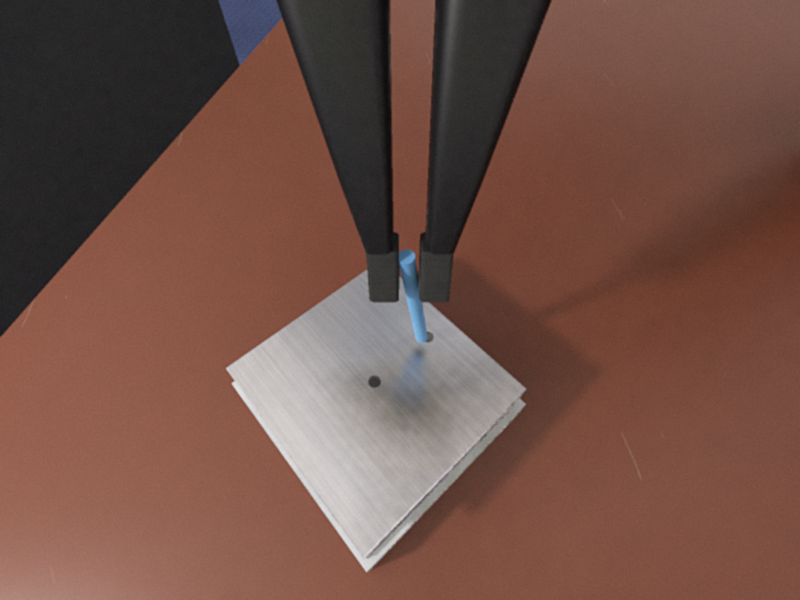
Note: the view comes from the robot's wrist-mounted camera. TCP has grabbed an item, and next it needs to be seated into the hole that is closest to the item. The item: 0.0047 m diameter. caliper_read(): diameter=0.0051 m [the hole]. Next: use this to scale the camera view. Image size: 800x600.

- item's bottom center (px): (421, 337)
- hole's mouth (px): (427, 336)
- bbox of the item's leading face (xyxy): [415, 331, 427, 342]
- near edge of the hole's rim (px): (427, 342)
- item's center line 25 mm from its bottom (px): (416, 310)
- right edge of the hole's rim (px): (433, 337)
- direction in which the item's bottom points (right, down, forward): [0.12, 0.45, 0.89]
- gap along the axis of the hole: 6.8 mm
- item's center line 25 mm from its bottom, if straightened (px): (424, 303)
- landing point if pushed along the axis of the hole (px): (420, 345)
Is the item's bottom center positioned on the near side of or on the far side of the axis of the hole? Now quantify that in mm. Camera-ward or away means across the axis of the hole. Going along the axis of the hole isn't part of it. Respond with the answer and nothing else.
4.1 mm to the near side
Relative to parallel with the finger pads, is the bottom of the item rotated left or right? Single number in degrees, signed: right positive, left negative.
6
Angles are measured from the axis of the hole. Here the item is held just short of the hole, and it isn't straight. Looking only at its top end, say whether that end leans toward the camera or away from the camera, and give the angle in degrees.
Toward the camera, 7°
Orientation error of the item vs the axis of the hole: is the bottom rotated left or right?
right
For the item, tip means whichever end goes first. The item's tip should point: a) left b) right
a
